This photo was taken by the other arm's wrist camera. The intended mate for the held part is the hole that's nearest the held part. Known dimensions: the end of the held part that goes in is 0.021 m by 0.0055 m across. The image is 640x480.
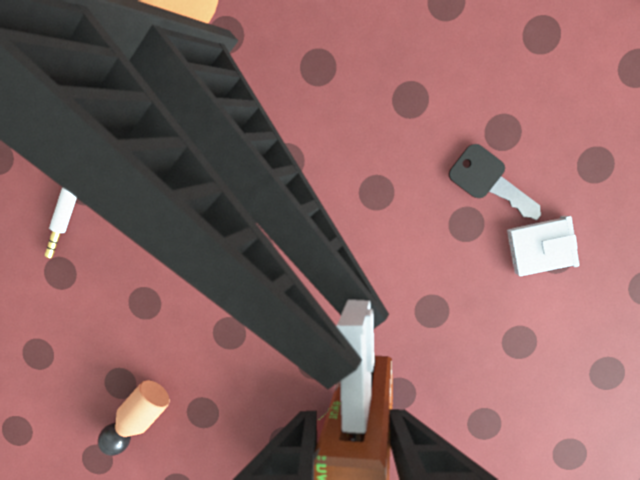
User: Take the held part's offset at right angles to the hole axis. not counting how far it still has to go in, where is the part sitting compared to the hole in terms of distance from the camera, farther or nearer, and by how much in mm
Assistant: nearer, 1 mm

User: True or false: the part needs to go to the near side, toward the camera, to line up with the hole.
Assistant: False

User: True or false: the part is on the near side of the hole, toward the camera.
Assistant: True

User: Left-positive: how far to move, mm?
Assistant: 1 mm

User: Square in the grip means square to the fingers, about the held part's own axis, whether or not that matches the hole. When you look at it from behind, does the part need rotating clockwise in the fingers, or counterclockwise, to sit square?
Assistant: clockwise

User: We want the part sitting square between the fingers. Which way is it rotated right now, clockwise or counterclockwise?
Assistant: Right now it's rotated counterclockwise, by 11°.
